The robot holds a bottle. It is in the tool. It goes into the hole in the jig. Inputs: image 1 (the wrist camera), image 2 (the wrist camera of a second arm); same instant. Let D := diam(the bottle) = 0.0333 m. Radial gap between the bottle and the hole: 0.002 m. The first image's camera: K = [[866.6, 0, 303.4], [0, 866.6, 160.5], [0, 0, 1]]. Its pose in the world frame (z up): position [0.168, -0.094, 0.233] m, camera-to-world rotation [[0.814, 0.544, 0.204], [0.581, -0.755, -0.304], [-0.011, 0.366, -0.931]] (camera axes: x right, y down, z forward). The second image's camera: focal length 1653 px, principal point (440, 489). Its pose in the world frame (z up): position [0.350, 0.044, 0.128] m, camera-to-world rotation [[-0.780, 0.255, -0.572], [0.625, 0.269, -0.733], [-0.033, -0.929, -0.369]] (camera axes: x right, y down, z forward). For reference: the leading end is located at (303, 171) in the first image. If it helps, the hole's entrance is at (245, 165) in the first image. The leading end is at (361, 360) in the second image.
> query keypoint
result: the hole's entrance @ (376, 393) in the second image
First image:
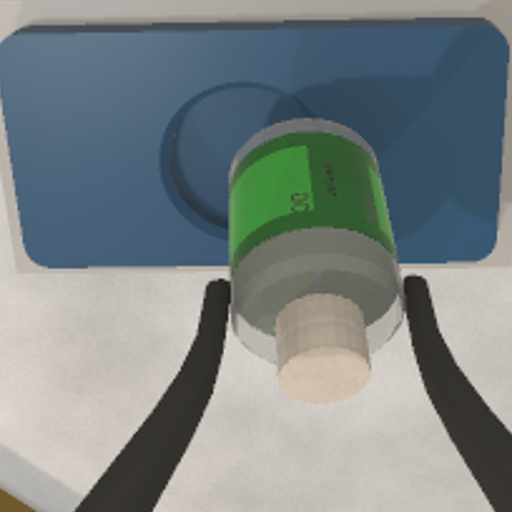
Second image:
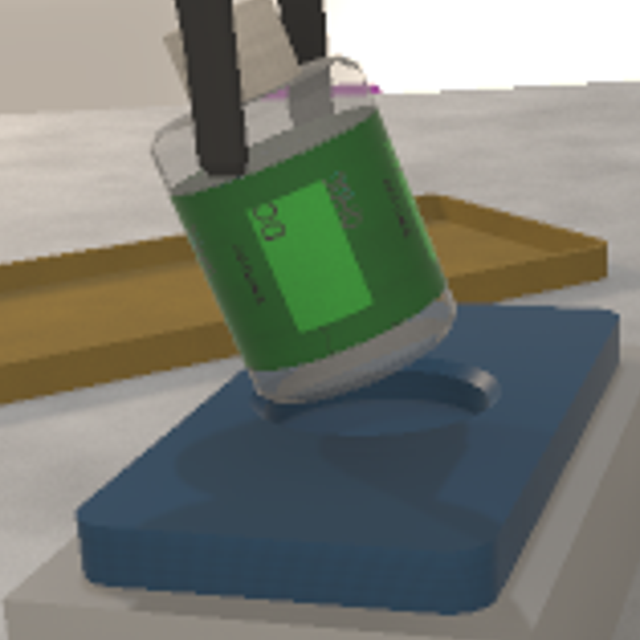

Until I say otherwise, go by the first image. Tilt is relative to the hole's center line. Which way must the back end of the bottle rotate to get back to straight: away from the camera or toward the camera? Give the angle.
Toward the camera, 18°
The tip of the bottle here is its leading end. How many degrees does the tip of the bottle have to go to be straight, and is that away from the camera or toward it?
18°, away from the camera
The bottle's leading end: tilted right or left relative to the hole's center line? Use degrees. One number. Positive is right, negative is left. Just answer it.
-7
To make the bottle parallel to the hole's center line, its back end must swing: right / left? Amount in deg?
Left, 7°
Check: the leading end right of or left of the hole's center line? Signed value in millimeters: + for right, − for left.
13.4
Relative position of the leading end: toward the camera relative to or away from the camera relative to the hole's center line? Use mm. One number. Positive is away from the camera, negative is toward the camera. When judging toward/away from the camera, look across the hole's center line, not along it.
-4.1
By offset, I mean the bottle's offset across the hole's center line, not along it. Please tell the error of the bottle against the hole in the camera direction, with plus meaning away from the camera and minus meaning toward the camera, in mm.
-4.1 mm
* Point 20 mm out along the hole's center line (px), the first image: (239, 199)
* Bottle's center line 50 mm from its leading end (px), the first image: (322, 352)
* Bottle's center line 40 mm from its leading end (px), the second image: (257, 114)
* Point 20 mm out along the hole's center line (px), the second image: (370, 274)
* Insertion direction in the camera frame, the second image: [0.03, 0.93, 0.37]
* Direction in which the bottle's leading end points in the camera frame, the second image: [0.36, 0.87, 0.33]
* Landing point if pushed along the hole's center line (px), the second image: (364, 421)
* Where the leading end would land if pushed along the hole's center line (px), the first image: (304, 155)
